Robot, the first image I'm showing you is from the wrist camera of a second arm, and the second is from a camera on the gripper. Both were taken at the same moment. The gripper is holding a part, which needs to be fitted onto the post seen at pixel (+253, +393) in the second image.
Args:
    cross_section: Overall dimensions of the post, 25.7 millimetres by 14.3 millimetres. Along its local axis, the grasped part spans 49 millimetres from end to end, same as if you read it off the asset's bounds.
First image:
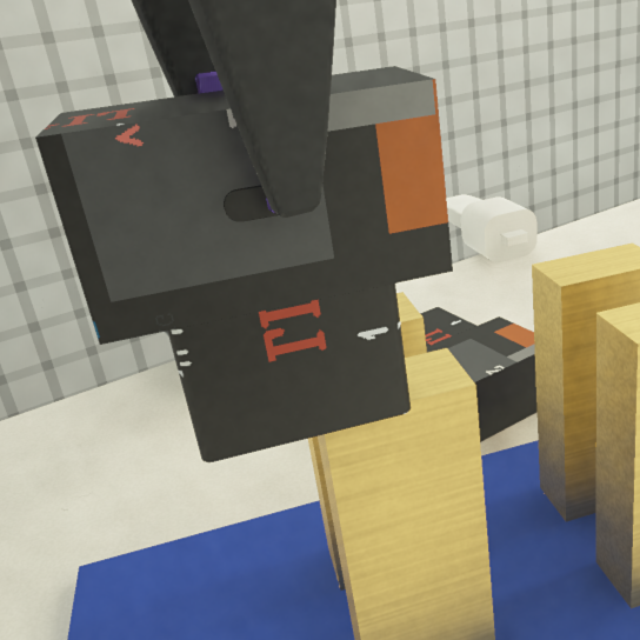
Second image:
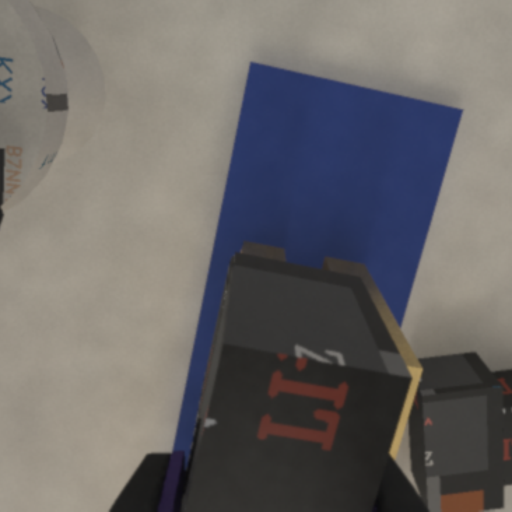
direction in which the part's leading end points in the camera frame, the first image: [0.10, 0.91, 0.40]
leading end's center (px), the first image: (301, 405)
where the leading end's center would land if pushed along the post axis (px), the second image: (264, 331)

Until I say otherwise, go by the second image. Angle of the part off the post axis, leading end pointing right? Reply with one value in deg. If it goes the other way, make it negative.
0
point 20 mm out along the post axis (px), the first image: (374, 273)
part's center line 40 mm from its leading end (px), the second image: (267, 484)
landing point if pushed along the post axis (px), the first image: (301, 406)

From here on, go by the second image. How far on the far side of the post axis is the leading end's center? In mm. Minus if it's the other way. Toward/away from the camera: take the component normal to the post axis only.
-15.0

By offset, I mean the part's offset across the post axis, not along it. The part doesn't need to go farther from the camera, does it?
Yes, it does.
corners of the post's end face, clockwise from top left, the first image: (307, 380), (447, 348), (475, 384), (322, 423)
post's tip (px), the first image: (389, 382)
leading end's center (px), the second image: (264, 331)

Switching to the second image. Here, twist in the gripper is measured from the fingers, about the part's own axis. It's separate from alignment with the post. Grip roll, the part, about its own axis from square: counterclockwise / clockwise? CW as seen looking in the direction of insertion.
clockwise

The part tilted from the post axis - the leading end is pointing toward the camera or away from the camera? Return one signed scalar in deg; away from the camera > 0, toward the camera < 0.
0
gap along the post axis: 0.3 mm
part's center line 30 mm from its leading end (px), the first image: (267, 230)

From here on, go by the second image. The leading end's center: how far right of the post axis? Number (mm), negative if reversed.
2.2

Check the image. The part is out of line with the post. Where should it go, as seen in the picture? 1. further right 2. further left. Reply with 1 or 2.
2
